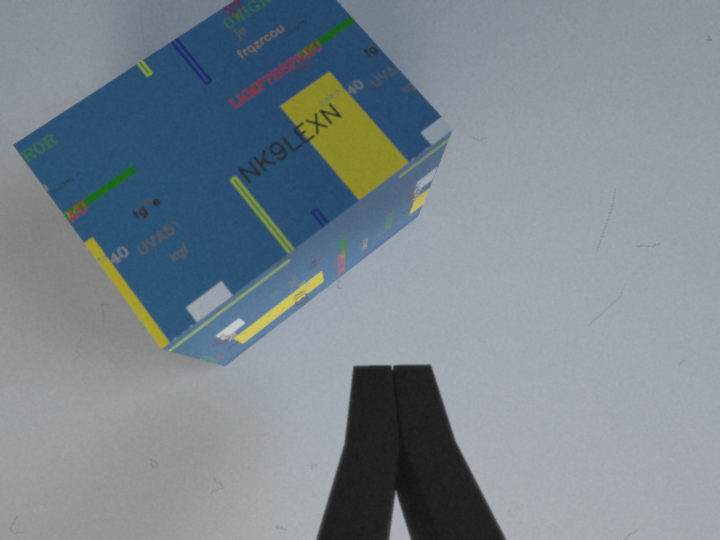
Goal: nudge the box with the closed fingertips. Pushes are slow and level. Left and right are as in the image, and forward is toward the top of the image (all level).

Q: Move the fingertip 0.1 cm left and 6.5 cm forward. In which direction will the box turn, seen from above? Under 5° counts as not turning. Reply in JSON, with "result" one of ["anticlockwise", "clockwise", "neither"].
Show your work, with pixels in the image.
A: The push goes from (390, 393) to (384, 122).
In the image, it goes mostly up.
The center of mass is at (257, 188). Projected to the push's height, it's at (240, 146).
The push's line passes right of the center of mass.
Pushing up, right of the center of mass, turns it counterclockwise.
Answer: {"result": "anticlockwise"}

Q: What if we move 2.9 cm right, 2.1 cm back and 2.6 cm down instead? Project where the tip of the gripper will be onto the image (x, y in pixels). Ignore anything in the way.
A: (497, 476)

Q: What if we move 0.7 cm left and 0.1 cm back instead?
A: (358, 398)

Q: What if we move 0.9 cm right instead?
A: (431, 393)

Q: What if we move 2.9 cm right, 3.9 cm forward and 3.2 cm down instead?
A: (479, 259)
